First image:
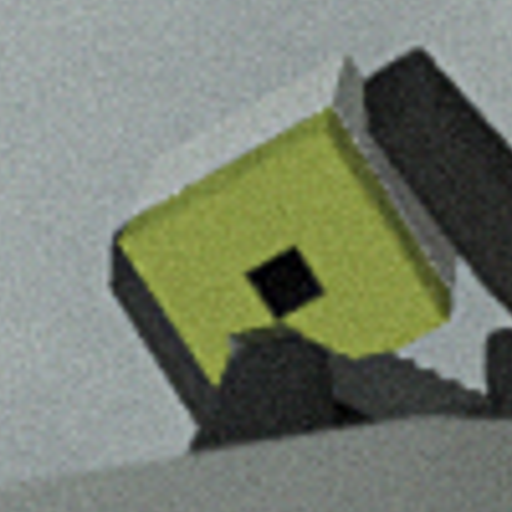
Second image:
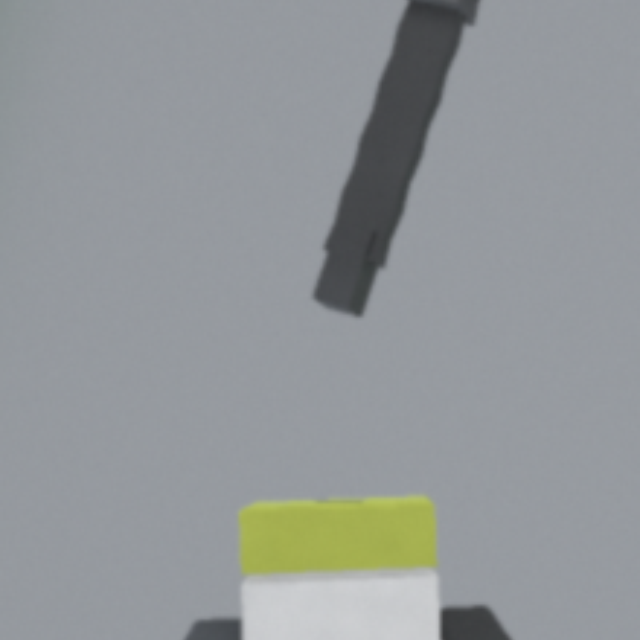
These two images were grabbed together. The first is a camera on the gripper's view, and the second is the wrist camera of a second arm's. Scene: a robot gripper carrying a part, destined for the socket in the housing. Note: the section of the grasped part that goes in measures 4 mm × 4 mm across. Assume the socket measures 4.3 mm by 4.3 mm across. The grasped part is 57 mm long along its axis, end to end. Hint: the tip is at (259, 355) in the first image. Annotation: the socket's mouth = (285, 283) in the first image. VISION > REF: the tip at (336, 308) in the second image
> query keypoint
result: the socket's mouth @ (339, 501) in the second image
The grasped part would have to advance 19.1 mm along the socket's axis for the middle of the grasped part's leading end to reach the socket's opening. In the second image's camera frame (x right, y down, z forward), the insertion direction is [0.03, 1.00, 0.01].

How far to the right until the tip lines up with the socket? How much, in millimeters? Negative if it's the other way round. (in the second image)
-0.4
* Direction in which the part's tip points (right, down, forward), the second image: [-0.31, 0.95, -0.08]
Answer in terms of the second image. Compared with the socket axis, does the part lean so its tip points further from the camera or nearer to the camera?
Nearer
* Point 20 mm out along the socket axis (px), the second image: (332, 298)
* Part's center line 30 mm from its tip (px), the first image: (345, 404)
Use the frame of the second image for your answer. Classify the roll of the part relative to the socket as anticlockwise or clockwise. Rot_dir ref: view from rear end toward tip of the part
Clockwise
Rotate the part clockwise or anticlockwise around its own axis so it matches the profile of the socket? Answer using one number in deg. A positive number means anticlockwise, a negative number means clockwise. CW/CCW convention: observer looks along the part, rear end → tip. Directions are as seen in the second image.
+21.2
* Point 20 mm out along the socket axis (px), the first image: (260, 373)
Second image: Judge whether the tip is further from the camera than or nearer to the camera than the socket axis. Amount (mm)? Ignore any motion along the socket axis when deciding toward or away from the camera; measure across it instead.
Further, 0.9 mm
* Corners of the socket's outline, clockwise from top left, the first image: (246, 273), (294, 246), (324, 292), (276, 320)
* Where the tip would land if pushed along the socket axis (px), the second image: (343, 501)
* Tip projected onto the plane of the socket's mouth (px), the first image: (283, 270)
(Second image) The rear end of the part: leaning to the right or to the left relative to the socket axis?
Right
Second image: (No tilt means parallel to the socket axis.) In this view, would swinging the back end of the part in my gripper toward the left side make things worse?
No
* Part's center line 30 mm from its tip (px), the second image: (431, 27)
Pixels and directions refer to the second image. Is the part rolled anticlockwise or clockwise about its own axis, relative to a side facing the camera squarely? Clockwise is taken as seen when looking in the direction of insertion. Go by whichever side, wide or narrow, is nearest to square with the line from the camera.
Clockwise
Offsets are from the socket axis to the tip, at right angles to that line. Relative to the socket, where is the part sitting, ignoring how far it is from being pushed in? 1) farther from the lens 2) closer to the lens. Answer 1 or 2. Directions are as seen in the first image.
2
